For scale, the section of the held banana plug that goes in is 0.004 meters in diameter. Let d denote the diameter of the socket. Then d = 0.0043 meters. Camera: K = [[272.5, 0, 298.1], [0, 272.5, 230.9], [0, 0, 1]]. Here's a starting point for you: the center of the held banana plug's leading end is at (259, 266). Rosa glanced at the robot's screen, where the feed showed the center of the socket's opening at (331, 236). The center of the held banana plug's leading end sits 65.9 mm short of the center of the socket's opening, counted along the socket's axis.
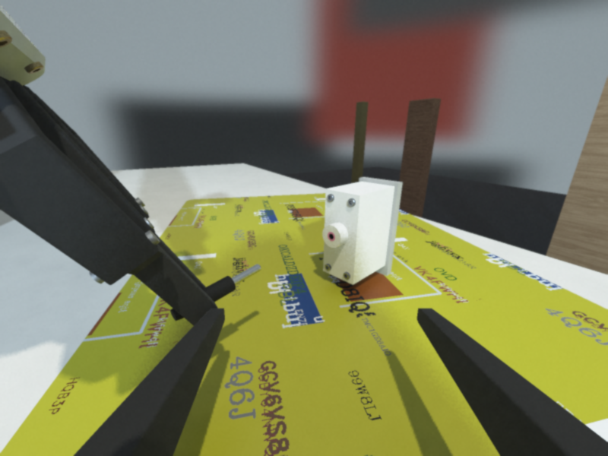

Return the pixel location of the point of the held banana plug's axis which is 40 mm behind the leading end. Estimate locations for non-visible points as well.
(188, 306)

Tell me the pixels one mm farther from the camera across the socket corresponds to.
1.0

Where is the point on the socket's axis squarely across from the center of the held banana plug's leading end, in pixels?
(253, 266)

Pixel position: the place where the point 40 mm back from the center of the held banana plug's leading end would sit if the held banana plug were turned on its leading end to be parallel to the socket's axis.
(184, 296)

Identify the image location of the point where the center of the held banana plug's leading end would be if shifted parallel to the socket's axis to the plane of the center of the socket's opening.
(338, 236)

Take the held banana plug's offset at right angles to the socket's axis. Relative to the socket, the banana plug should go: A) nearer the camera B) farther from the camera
B

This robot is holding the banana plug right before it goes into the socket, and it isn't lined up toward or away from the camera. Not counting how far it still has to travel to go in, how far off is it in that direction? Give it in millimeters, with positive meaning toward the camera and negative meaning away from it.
+6.1 mm

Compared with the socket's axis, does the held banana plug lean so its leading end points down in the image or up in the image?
Up

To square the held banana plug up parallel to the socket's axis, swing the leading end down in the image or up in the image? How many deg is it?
Down, 7 deg
